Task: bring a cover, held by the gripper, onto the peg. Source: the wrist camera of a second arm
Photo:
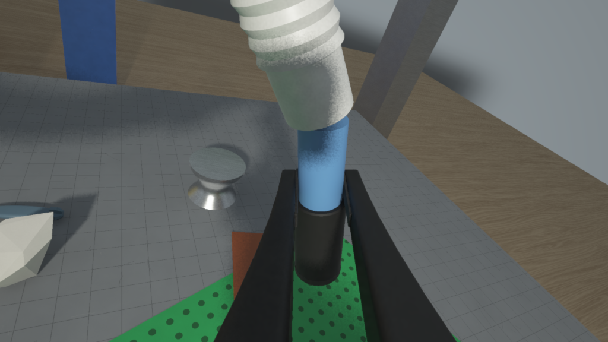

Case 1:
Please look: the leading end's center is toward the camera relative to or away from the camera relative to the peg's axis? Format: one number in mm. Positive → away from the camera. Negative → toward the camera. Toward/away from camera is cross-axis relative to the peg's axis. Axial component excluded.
-1.2
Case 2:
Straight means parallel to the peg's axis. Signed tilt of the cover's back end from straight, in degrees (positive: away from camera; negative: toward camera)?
-9.7°
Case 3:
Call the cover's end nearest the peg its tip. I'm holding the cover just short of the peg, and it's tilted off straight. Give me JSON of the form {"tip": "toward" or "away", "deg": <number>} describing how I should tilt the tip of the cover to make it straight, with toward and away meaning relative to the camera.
{"tip": "toward", "deg": 9.7}
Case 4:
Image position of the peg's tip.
(323, 119)
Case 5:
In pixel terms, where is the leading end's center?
(318, 109)
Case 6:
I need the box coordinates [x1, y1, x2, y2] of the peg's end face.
[297, 108, 348, 131]
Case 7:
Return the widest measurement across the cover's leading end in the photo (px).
70 px
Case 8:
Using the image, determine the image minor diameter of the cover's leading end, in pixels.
37 px
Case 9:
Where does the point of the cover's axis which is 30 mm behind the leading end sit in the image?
(289, 17)
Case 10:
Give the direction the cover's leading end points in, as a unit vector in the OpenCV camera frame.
[0.29, 0.70, 0.66]
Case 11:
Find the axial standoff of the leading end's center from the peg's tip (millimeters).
4.2 mm
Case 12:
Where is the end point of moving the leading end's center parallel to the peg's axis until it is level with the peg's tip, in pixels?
(318, 120)
